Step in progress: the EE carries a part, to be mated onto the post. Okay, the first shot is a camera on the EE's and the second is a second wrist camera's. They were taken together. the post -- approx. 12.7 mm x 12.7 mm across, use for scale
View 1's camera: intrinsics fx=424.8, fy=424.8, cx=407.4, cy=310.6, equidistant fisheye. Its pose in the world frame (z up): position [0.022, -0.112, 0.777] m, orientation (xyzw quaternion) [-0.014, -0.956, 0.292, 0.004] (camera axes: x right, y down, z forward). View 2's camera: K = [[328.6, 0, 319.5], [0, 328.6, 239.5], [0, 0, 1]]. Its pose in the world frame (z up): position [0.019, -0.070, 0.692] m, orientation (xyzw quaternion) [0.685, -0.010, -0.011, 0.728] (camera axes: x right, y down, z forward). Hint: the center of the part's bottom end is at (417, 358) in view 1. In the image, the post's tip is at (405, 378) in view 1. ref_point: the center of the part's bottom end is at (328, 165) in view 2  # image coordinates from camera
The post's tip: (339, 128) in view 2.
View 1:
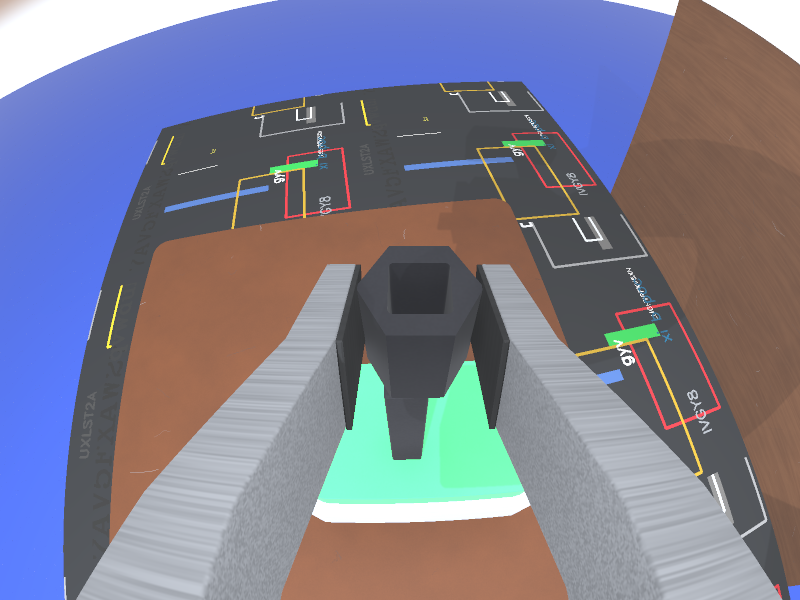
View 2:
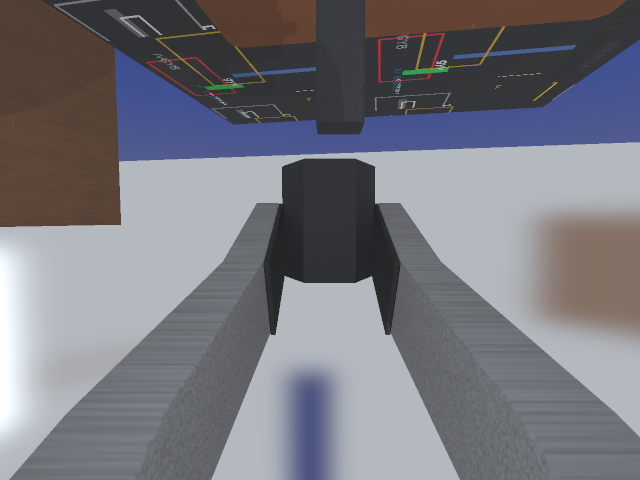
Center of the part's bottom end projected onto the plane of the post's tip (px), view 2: (328, 129)
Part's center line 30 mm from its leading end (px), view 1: (419, 291)
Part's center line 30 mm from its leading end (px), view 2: (328, 270)
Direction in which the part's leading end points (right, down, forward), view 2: [0.00, -1.00, -0.06]

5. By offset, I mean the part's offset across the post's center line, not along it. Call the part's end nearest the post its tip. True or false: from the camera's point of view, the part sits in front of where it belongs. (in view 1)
False

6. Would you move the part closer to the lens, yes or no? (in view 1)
Yes

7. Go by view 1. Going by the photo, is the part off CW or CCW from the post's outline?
It's off 2° CW.
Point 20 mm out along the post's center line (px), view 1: (405, 343)
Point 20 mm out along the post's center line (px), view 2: (339, 200)
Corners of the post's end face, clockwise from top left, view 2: (315, 122), (364, 121), (360, 134), (317, 134)
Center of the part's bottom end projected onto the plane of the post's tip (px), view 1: (416, 374)
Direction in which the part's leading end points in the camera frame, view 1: [0.00, 0.56, 0.83]

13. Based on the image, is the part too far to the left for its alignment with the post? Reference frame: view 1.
No

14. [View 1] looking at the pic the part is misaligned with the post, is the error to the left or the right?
to the right

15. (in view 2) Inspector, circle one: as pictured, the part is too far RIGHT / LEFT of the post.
Left

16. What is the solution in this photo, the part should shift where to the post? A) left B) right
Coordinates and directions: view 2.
B
